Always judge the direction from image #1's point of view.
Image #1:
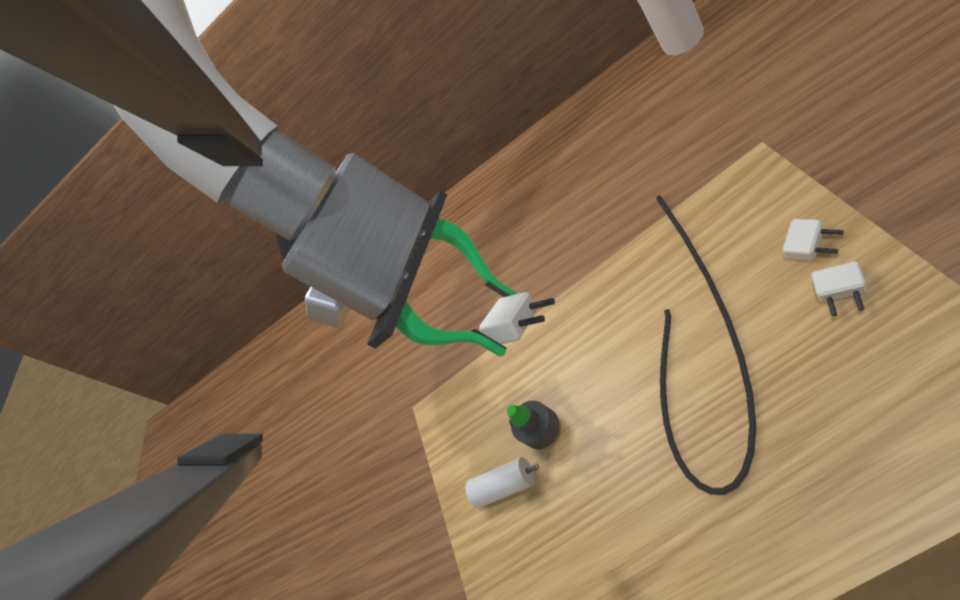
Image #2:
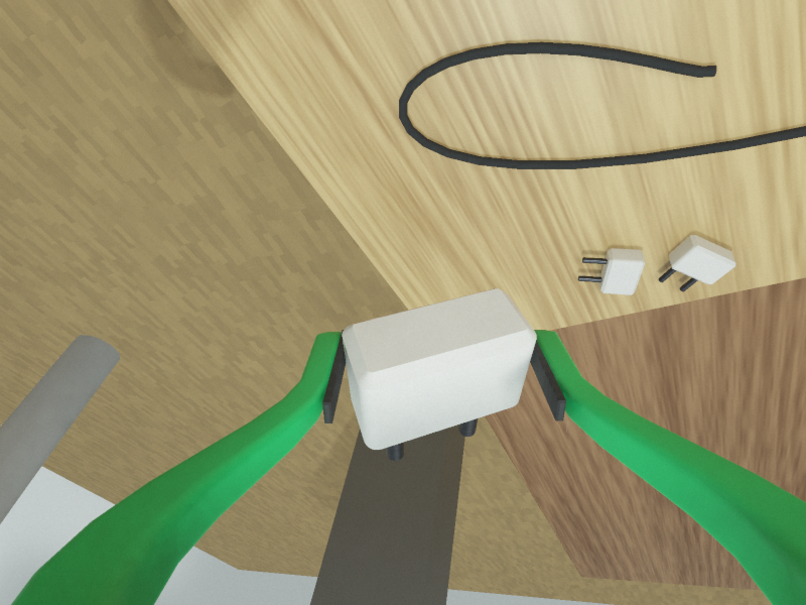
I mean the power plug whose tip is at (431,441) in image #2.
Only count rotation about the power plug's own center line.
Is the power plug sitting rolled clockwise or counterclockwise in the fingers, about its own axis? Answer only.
Clockwise
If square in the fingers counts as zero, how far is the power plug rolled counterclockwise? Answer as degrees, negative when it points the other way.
-19
